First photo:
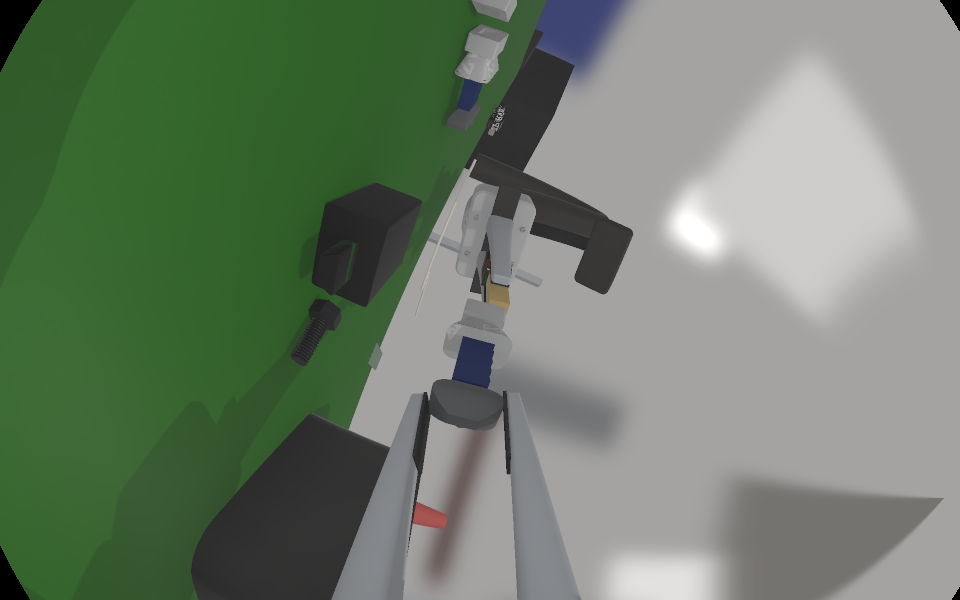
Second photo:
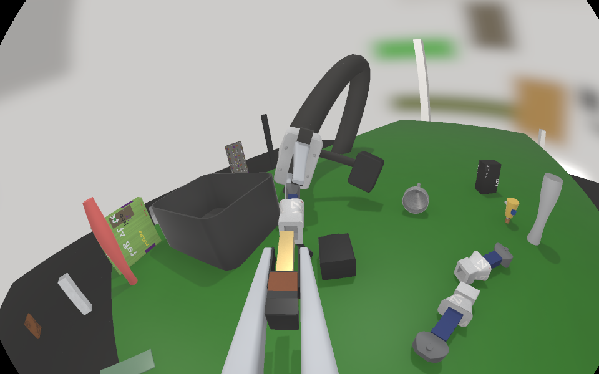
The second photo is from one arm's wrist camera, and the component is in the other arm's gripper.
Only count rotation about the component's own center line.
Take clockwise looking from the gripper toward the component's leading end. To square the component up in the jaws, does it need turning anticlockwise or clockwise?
Anticlockwise
